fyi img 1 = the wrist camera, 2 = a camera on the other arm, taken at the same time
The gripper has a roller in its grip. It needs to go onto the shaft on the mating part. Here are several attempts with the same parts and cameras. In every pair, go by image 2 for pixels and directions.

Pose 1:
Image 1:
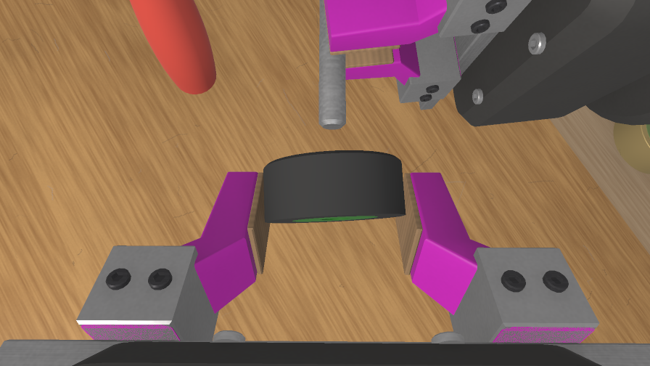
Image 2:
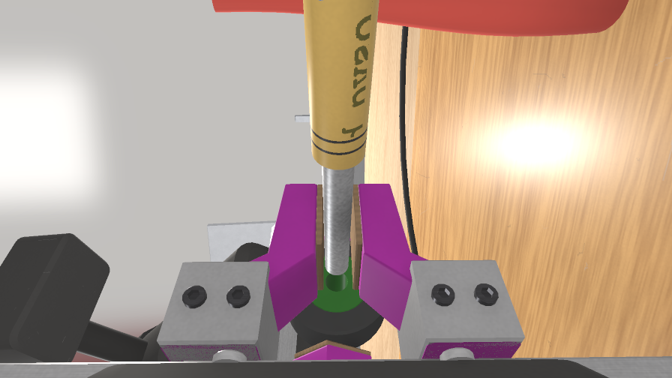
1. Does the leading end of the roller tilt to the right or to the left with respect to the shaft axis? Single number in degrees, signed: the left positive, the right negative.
0
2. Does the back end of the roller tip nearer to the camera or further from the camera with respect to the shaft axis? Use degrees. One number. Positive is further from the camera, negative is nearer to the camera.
-3

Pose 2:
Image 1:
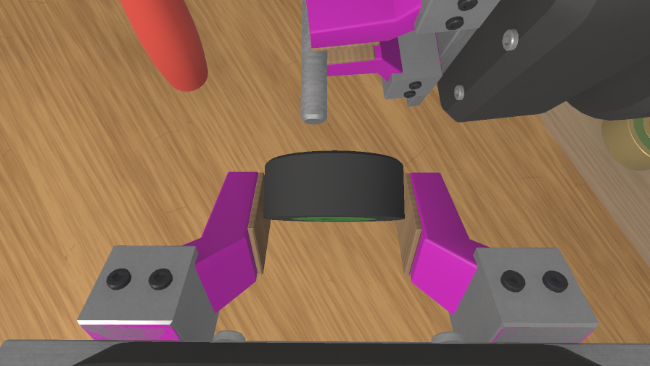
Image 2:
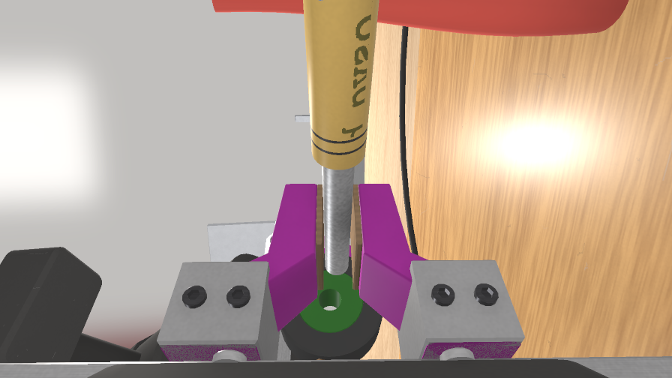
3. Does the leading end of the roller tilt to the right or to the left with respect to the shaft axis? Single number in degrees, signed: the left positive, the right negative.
0
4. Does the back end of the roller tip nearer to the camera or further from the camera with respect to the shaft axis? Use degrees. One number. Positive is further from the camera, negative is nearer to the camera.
0

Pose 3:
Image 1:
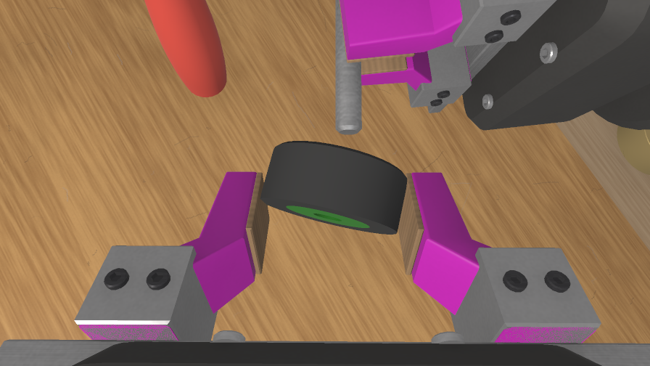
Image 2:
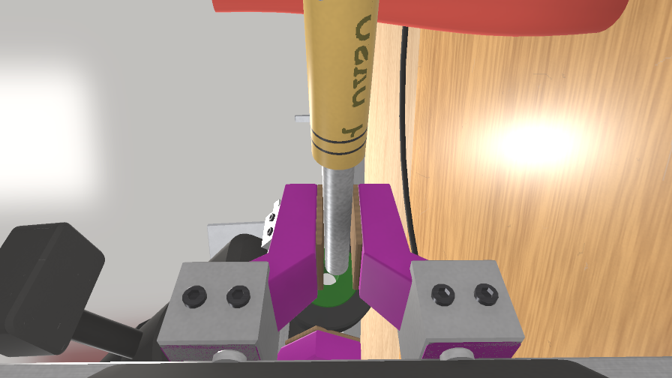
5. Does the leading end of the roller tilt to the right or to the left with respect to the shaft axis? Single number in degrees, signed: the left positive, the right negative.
-3
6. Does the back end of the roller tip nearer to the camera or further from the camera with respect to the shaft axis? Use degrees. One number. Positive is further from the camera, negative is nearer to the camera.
13

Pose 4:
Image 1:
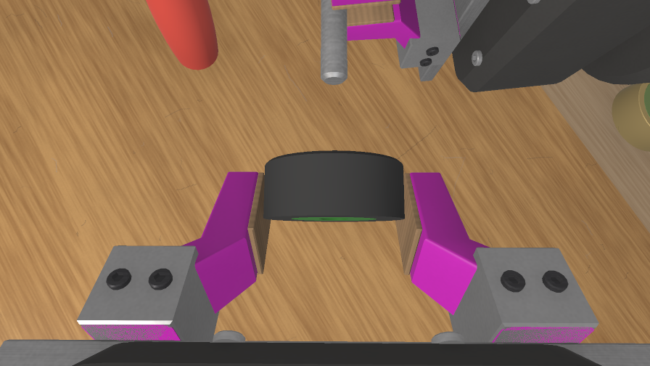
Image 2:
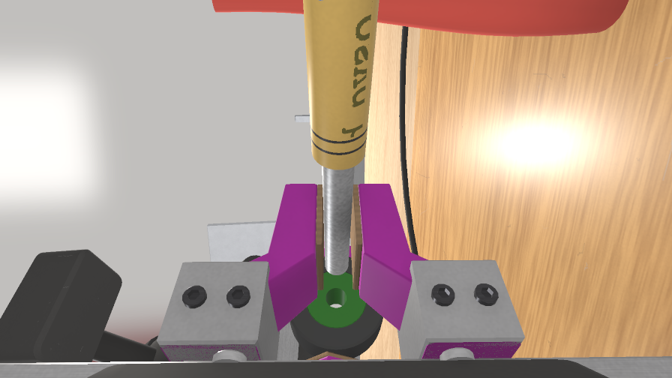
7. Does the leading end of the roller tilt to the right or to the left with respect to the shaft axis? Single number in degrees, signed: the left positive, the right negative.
0
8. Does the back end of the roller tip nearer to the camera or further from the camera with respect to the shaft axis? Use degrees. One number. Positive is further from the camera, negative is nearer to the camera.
0

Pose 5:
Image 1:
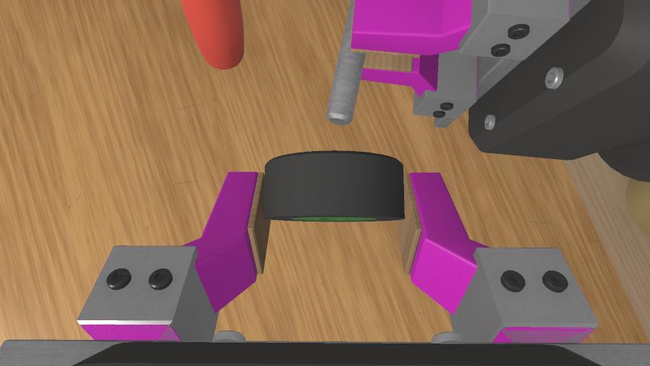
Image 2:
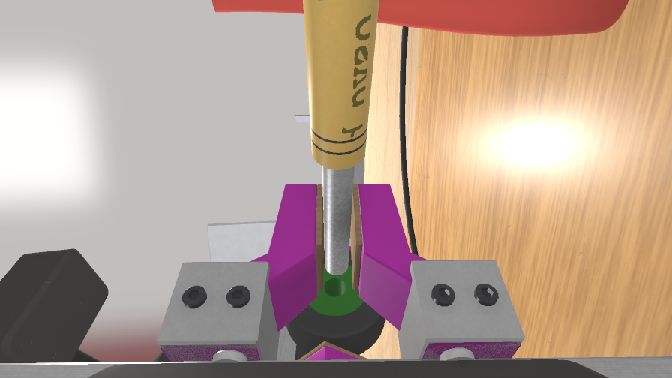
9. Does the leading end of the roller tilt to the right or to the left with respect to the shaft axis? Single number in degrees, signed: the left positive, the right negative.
1
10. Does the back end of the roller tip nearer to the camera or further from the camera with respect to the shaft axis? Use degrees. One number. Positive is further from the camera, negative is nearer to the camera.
-12

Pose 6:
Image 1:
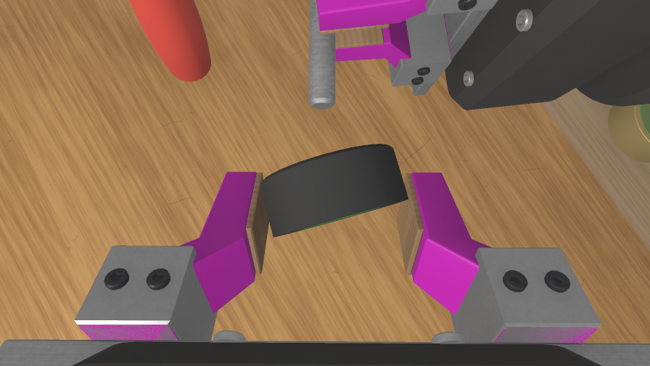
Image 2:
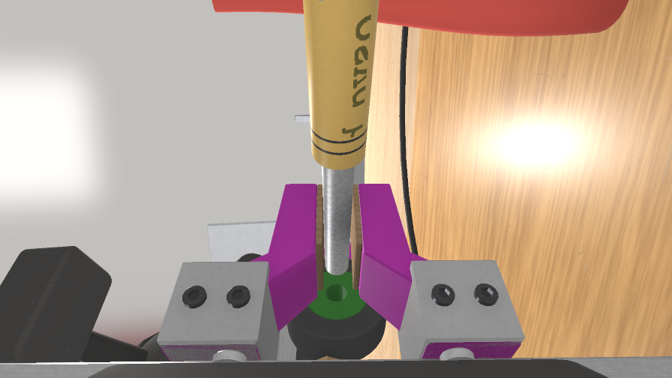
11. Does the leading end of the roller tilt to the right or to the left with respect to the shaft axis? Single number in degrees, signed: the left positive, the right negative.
1
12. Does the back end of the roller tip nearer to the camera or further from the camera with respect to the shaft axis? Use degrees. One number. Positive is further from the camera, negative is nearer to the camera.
-16
